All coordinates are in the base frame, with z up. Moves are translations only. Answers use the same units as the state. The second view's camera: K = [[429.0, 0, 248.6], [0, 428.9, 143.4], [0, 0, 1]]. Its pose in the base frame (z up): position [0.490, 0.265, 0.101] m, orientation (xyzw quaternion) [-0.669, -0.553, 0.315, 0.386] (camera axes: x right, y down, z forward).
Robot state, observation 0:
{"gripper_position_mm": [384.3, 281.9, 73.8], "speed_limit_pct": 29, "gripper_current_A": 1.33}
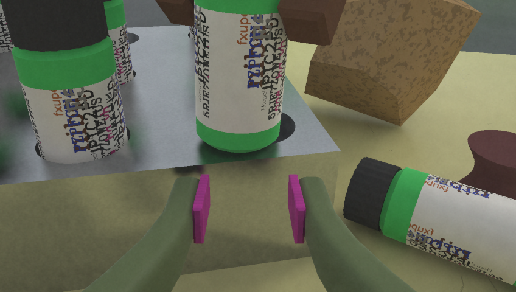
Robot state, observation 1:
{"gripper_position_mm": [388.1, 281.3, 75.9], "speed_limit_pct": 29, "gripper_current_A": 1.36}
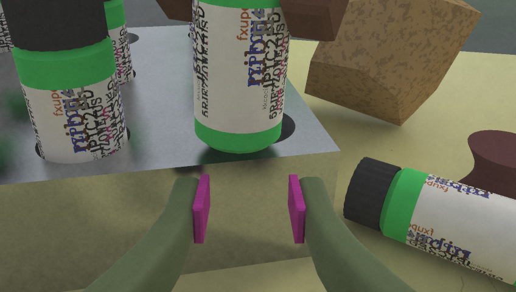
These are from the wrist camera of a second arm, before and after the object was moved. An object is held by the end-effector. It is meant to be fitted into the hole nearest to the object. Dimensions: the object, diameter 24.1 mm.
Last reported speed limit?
29%
